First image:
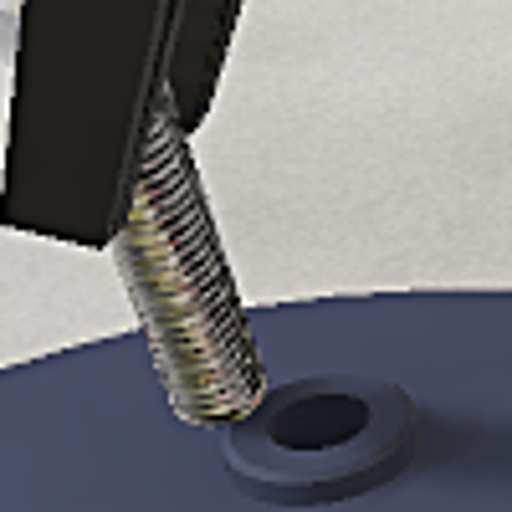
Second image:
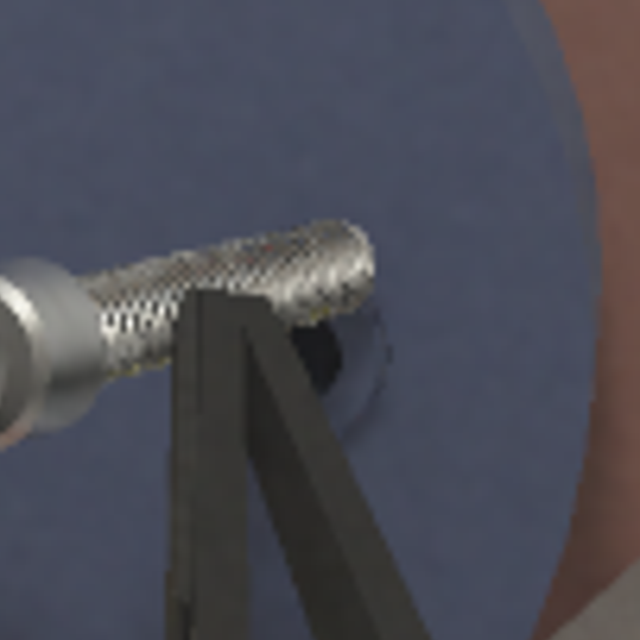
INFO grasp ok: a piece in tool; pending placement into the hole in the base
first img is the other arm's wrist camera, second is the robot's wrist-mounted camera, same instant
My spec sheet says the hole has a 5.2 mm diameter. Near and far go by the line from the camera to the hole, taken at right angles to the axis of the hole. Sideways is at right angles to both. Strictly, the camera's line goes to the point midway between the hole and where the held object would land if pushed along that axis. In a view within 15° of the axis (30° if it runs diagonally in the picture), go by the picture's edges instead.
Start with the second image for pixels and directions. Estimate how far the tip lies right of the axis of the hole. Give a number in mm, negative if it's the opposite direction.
+2.5

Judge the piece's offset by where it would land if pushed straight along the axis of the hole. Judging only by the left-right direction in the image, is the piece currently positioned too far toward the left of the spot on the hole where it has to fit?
No

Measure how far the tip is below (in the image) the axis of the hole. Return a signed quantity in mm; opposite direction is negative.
-5.0

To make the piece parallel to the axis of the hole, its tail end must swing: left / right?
right

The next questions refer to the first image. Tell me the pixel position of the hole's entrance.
(319,422)

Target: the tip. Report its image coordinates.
(219,391)

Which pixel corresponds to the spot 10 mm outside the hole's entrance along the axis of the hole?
(290,257)

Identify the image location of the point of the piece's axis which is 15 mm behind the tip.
(155,214)

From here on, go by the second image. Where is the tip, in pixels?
(337,265)

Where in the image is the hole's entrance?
(293,355)

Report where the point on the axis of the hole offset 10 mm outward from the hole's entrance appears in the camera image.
(268,395)

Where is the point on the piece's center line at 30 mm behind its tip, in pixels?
(20,348)

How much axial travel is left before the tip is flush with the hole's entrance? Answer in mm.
1.0 mm

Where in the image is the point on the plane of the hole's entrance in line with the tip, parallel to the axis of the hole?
(339,262)

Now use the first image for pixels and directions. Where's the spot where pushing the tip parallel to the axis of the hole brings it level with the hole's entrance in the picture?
(222,407)

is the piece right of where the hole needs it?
no

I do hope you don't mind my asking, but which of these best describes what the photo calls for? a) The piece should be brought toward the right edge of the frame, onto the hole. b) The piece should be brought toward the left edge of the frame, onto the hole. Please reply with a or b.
a
